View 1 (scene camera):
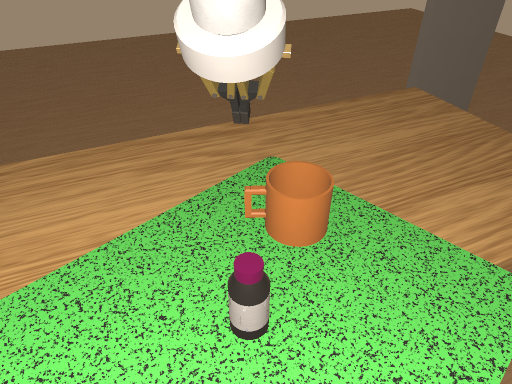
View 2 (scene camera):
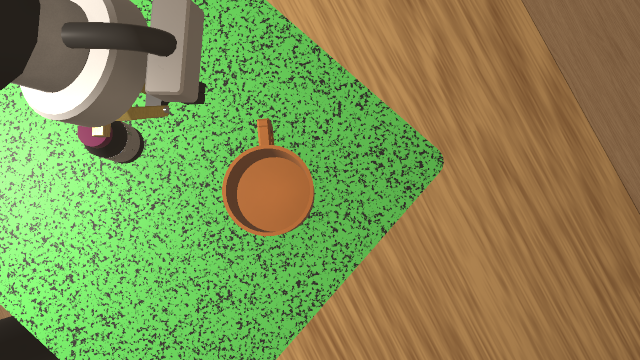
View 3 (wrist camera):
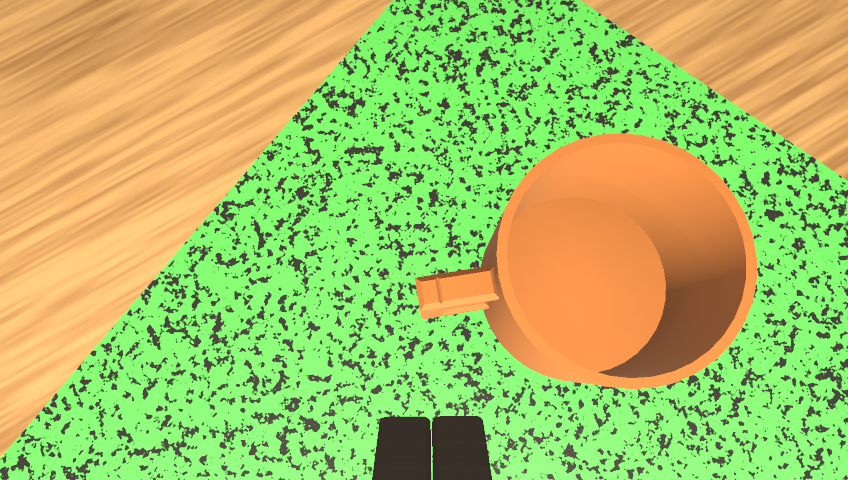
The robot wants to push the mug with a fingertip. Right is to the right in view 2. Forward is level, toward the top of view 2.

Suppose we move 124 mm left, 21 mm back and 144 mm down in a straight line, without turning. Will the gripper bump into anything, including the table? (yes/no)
yes
